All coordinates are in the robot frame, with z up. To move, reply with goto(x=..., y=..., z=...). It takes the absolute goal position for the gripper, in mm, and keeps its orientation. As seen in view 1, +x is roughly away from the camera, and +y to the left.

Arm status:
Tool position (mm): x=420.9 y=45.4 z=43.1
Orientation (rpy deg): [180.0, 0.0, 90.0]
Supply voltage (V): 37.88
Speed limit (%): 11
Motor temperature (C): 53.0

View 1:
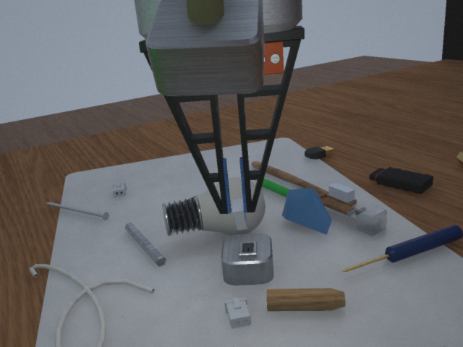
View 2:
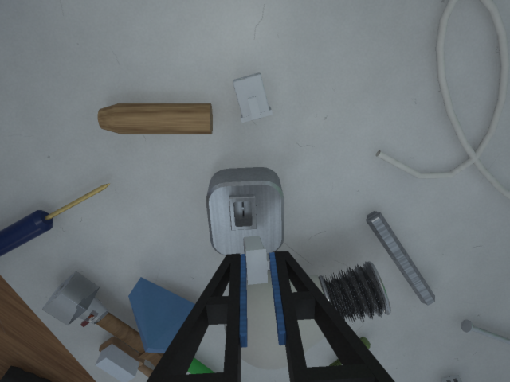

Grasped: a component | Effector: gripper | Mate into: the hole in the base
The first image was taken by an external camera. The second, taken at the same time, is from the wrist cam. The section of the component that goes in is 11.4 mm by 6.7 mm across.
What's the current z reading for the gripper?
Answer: 43.1

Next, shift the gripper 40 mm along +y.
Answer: goto(x=420.9, y=85.4, z=43.1)
